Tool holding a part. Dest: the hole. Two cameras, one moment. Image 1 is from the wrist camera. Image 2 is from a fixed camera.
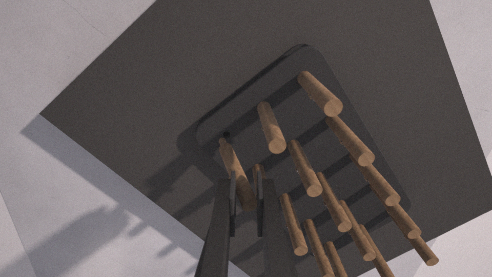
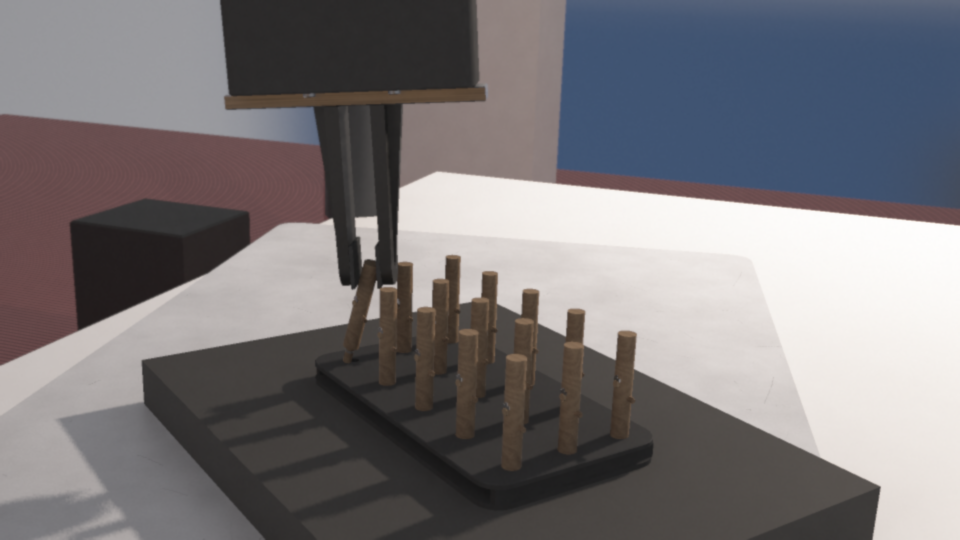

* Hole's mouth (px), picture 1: [226, 134]
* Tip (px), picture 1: [221, 140]
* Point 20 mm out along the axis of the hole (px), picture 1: [227, 153]
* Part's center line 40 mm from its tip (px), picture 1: [243, 190]
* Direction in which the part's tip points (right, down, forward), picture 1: [-0.31, -0.55, 0.77]
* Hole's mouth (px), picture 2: [354, 360]
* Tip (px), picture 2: [346, 361]
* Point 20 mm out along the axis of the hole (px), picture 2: [354, 317]
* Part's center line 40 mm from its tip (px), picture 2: [367, 281]
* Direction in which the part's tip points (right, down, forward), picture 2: [-0.27, 0.88, 0.39]
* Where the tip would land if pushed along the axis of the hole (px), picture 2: [346, 362]
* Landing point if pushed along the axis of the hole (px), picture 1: [221, 139]
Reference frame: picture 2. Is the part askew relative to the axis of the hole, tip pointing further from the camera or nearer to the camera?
Further
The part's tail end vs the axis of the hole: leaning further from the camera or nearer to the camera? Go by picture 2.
Nearer
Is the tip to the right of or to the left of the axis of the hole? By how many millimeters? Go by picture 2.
Left, 3 mm
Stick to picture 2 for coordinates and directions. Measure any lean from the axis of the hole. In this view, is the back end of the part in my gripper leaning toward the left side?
No
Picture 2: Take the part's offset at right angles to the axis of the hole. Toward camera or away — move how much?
3 mm away from the camera.
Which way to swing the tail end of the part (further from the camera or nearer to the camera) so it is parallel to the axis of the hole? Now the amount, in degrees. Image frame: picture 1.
Nearer, 6°
